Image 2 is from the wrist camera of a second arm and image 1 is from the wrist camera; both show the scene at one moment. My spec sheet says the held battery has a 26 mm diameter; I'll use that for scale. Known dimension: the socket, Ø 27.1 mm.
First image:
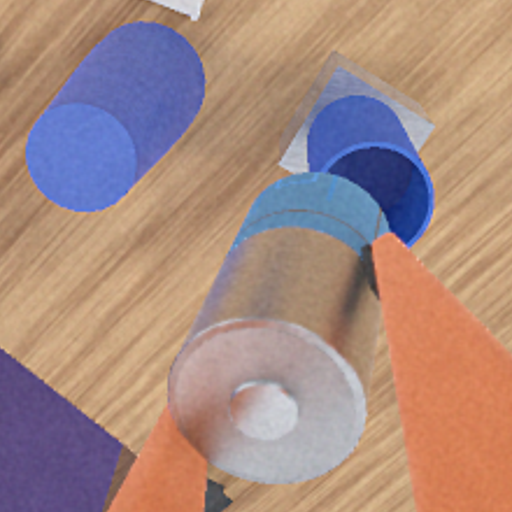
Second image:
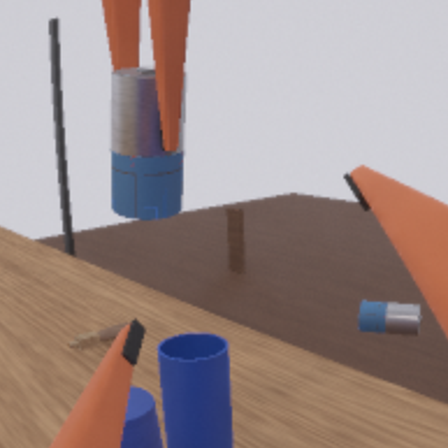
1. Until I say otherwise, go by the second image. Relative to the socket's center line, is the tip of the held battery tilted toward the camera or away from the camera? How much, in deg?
away, 10°

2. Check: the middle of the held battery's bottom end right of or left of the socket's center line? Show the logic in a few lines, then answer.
Tip at (146, 208), socket at (192, 346)
Gap along the axis ≈ 60.7 mm
Pushed straight in, it lands at (159, 360)
Its miss has a component of 34.8 px left
Scale that way ≈ 2.47 px/mm
Offset = 34.8 / 2.47 = 14.1 mm
Answer: left

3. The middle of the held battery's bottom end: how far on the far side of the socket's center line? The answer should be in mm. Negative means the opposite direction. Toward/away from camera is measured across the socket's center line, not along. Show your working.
The second image: tip at (146, 208), socket at (192, 346)
The first image: tip at (316, 241), socket at (372, 202)
Let g be the gap along the axis, d the offset away from the second image's camera, and s the offset to the right in the second image
s ≈ -14.1 mm
In the second image it looks 51.0 mm out along the axis: 0.92 g + 0.39 d + 0.01 s = 51.0
In the first image it looks -11.2 mm across the axis (right is positive): 1.0 d - 0.08 s = -11.2
Solving: g = 60.8 mm, d = -12.3 mm
Answer: -12.3

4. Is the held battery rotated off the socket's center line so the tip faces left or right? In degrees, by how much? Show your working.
Tip at (146, 208)
50 mm back along its center line: (149, 71)
If it were straight, that would be at (139, 70)
The difference has a component of 10.4 px right
At about 2.86 px/mm, that's 10.4 / 2.86 = 3.6 mm
Its rear end leans asin(3.6 / 50) = 4° that way, so its tip points left
Answer: left, 4°
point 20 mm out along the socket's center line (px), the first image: (380, 228)
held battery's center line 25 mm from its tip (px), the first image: (294, 311)
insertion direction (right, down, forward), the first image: [0.00, -0.41, 0.91]
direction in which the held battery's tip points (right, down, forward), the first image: [0.16, -0.50, 0.85]
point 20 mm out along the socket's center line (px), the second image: (189, 300)
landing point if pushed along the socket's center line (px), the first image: (309, 157)

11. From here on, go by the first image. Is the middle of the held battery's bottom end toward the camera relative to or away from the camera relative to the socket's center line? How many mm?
toward, 13.8 mm
